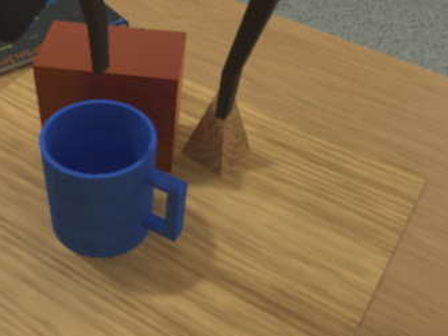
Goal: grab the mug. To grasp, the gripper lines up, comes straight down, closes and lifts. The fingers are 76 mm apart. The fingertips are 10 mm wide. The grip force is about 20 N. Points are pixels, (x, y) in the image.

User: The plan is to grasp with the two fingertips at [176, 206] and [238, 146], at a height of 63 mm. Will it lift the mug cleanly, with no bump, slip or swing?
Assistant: No.
